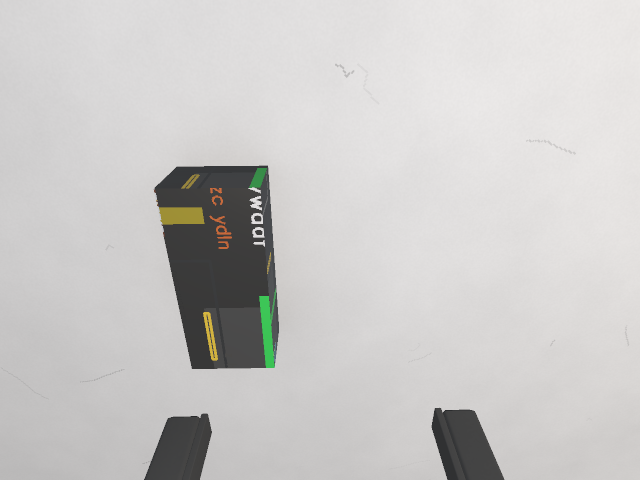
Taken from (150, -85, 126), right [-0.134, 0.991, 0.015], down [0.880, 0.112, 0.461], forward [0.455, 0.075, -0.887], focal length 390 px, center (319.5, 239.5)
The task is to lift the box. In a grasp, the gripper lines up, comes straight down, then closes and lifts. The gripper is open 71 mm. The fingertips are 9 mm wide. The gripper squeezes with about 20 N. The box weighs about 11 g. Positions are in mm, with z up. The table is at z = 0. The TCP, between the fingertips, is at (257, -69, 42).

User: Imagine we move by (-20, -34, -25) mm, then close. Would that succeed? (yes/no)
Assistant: yes

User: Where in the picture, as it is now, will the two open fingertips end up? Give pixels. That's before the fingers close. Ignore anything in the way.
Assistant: (128, 313) and (333, 308)

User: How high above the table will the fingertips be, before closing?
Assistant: 17 mm

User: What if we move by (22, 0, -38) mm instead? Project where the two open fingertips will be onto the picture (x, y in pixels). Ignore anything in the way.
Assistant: (230, 378) and (395, 374)

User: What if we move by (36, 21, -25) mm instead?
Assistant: (273, 430) and (441, 426)

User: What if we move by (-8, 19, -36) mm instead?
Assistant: (281, 332) and (460, 328)

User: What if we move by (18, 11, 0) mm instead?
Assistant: (242, 459) and (449, 454)

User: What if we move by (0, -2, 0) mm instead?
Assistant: (203, 422) and (426, 417)
